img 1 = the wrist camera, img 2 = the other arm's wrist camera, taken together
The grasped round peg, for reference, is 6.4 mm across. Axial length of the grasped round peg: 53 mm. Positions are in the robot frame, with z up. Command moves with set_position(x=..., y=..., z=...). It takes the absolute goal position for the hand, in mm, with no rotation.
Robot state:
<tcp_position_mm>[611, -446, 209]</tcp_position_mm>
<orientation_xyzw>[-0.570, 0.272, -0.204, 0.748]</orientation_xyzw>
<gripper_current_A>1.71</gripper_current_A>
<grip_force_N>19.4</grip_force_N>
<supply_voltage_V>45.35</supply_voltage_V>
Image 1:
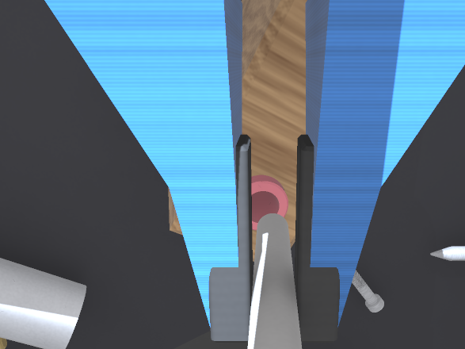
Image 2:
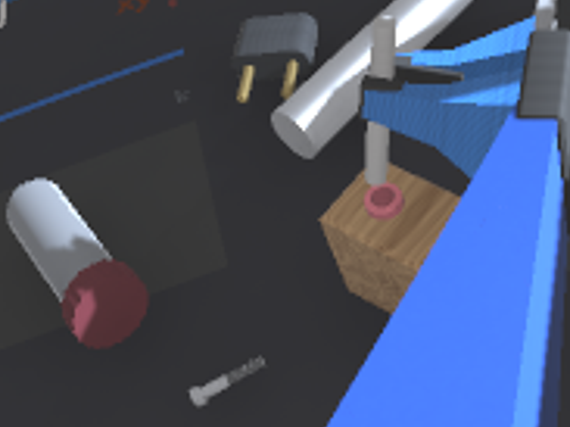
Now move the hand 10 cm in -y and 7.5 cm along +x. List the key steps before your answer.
Now at [611, -446, 209]
Move by [75, -100, 0]
x: 611 + 75 = 686
y: -446 - 100 = -546
z: 209 + 0 = 209
Final answer: set_position(x=686, y=-546, z=209)

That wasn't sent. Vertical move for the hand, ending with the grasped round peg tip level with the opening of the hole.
set_position(x=611, y=-446, z=199)
